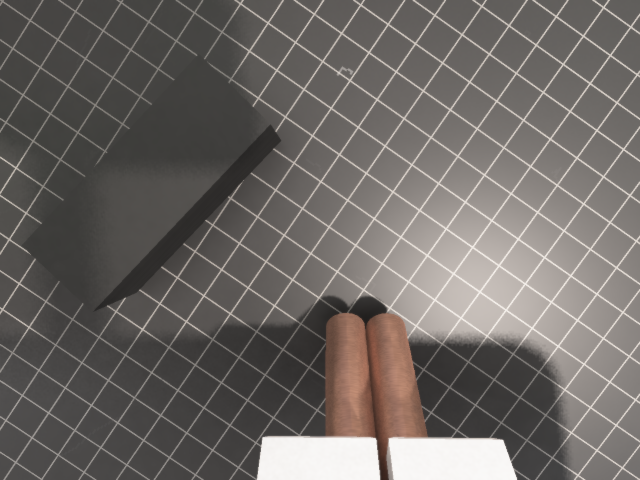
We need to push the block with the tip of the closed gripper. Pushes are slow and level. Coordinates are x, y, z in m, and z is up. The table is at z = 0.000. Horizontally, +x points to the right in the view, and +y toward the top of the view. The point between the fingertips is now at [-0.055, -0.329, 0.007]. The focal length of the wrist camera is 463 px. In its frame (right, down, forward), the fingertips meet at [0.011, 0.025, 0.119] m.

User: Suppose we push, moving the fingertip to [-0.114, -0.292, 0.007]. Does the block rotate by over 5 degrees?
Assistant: Yes
